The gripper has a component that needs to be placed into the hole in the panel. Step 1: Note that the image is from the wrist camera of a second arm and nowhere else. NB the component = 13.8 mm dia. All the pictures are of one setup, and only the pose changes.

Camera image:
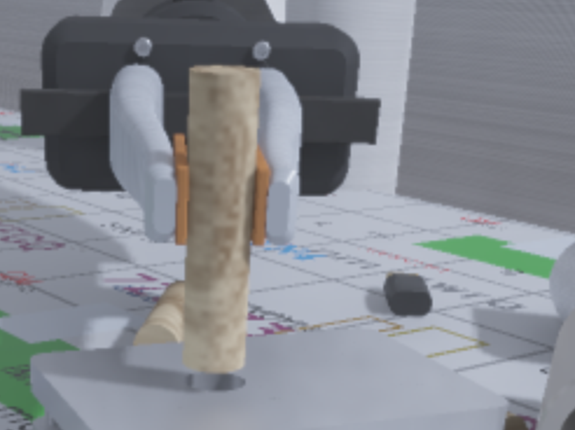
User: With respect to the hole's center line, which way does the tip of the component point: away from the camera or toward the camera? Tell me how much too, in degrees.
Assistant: 2° away
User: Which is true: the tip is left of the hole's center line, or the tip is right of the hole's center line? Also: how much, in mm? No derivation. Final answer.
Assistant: 0 mm
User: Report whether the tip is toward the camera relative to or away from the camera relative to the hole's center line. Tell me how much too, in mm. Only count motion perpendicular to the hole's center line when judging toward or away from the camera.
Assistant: 3 mm toward
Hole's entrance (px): (214, 381)

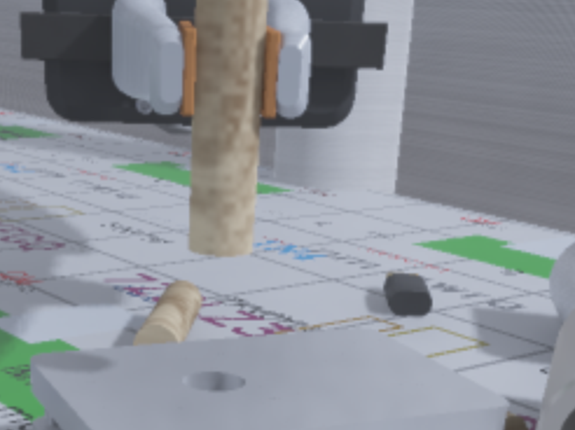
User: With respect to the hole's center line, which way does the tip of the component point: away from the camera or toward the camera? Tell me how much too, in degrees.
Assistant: 0°
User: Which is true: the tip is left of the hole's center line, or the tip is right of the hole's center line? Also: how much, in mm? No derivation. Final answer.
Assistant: 0 mm
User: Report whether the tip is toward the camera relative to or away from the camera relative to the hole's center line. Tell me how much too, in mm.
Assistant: 0 mm
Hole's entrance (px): (214, 381)

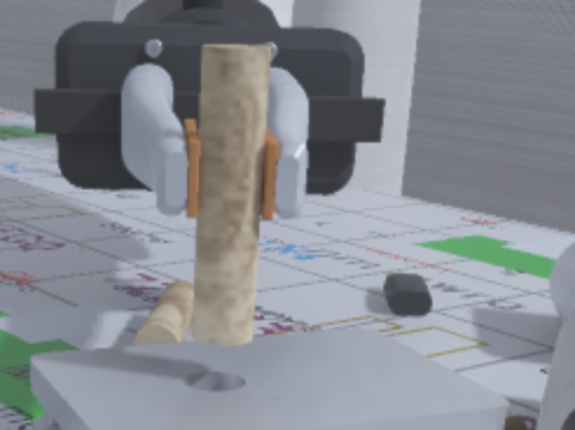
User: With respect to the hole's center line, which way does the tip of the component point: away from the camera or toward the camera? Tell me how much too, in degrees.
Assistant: 0°
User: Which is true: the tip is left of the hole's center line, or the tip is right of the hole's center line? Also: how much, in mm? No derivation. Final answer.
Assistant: 1 mm right
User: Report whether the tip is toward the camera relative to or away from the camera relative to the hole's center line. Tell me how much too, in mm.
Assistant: 5 mm away
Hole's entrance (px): (214, 381)

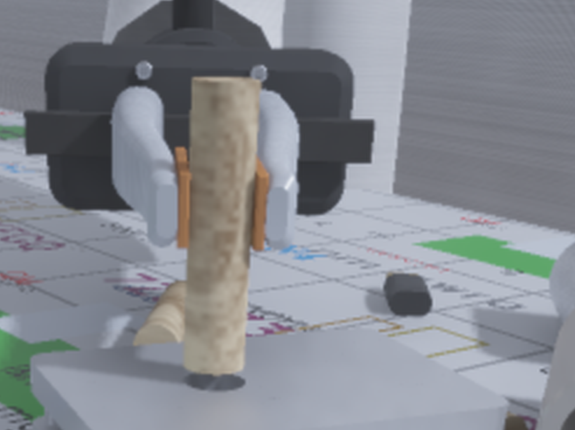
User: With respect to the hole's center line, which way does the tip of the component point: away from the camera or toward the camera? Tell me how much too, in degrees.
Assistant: 0°
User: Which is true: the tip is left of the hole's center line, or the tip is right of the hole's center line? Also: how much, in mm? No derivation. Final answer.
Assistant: 0 mm
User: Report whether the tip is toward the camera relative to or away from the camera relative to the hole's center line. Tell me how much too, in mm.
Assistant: 2 mm away
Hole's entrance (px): (214, 381)

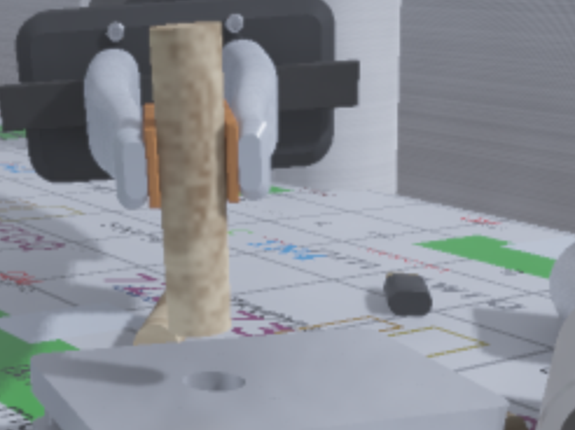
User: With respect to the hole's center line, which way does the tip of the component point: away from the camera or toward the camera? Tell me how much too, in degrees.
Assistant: 1° away
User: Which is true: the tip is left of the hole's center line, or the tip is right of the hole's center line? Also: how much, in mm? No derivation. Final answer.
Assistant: 4 mm left
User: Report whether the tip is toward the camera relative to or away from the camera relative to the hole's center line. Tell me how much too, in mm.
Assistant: 3 mm toward
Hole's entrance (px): (214, 381)

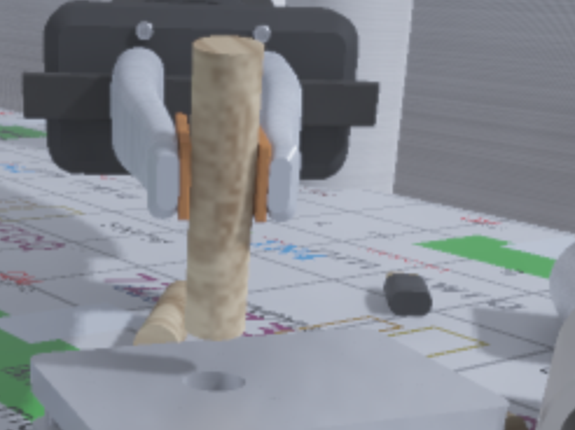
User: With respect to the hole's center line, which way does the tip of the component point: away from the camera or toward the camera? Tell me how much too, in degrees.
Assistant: 10° away
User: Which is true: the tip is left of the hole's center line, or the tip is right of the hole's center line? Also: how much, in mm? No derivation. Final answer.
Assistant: 0 mm
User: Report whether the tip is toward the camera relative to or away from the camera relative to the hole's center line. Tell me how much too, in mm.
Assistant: 7 mm away
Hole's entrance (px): (214, 381)

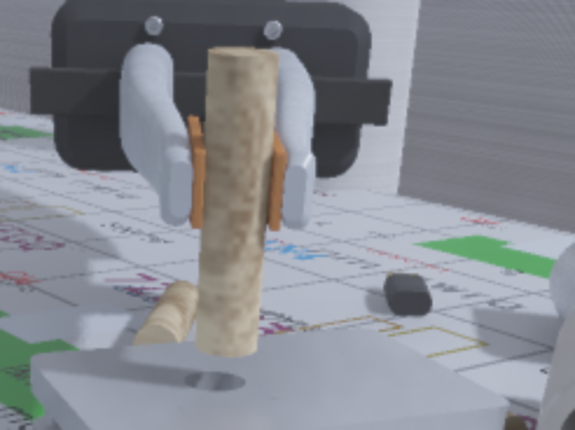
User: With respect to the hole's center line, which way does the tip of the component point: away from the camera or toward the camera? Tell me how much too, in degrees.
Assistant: 3° away
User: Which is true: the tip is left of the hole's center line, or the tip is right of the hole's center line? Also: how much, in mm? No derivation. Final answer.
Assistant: 2 mm right
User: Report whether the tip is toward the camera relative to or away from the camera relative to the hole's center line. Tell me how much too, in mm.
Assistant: 1 mm toward
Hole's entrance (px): (214, 381)

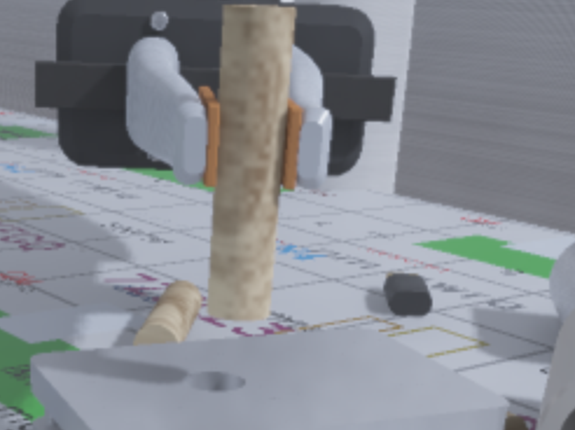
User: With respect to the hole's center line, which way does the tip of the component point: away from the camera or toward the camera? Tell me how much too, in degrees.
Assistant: 0°
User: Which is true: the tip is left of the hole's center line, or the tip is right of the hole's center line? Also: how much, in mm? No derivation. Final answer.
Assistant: 5 mm right
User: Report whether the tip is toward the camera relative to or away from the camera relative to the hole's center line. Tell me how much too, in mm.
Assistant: 2 mm toward
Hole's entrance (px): (214, 381)
